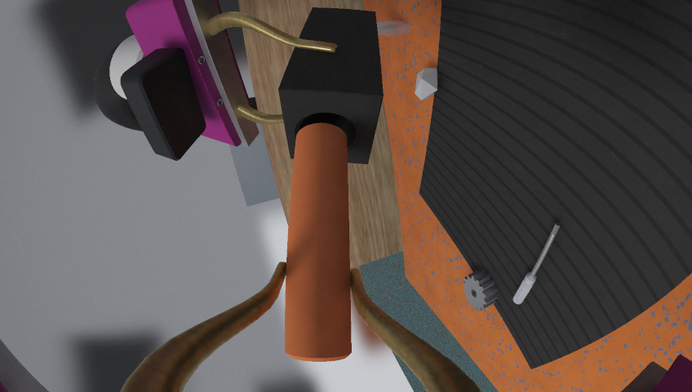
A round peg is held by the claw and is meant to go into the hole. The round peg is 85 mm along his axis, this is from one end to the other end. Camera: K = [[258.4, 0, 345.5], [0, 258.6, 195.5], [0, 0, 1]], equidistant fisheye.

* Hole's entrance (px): (327, 136)
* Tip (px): (321, 137)
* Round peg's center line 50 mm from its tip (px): (318, 255)
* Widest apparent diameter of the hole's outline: 58 px
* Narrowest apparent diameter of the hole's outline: 38 px
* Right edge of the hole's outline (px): (355, 139)
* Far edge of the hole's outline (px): (324, 153)
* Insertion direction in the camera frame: [0.05, -0.88, 0.47]
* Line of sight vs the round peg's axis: 52 degrees
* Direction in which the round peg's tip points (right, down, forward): [-0.02, -0.91, 0.42]
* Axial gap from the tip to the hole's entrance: 3.0 mm
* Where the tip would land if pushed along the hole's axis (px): (322, 131)
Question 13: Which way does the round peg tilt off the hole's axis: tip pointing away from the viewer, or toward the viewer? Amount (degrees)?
Toward, 3 degrees
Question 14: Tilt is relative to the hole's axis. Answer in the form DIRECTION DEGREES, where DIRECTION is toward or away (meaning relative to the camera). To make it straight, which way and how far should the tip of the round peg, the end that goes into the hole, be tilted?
away 3
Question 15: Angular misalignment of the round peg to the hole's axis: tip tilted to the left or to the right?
Left
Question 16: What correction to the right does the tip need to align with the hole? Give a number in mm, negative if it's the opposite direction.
+2.2
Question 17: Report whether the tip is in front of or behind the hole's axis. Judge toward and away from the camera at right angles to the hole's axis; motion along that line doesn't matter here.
In front
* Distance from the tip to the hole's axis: 3.2 mm
